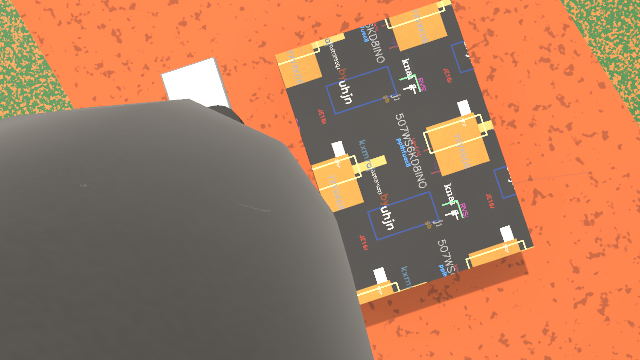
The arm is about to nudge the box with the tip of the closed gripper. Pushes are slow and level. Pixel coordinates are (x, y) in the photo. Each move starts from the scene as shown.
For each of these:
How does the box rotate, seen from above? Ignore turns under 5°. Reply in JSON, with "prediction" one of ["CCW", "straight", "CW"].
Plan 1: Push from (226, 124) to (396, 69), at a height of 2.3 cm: {"prediction": "CW"}
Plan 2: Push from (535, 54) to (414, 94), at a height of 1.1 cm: {"prediction": "CCW"}
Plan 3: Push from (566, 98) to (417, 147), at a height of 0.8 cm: {"prediction": "straight"}
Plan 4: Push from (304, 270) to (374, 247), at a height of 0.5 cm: {"prediction": "CCW"}
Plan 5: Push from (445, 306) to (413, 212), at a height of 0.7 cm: {"prediction": "straight"}
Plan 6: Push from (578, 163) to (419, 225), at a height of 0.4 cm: {"prediction": "CW"}
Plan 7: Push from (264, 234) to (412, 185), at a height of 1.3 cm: {"prediction": "CCW"}
